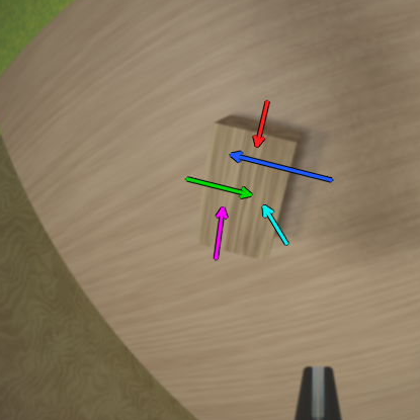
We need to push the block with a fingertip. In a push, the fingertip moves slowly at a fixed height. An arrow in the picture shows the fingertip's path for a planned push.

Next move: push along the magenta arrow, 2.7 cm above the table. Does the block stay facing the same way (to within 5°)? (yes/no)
no
